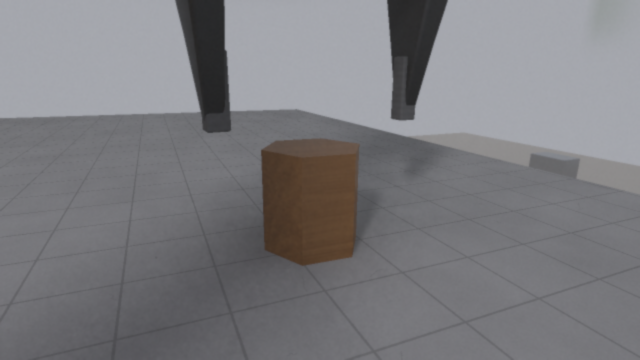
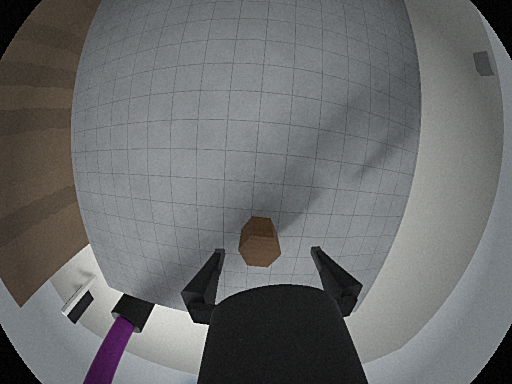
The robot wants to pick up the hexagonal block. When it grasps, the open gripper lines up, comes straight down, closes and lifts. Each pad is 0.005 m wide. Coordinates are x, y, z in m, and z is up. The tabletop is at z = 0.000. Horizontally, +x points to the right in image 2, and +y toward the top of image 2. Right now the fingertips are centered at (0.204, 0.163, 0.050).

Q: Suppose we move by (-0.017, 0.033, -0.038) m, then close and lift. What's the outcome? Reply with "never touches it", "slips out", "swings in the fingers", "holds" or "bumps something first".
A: never touches it

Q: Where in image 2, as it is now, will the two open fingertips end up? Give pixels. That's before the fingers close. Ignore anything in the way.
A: (212, 203) and (289, 202)

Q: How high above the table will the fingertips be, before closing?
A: 0.012 m

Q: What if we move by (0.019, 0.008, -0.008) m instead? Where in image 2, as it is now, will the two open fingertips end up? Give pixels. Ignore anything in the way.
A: (246, 240) and (328, 237)

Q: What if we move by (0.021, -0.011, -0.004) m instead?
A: (248, 259) and (327, 254)

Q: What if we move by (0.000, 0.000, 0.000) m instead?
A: (225, 251) and (310, 249)

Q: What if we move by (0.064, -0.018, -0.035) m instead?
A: (287, 246) and (349, 241)
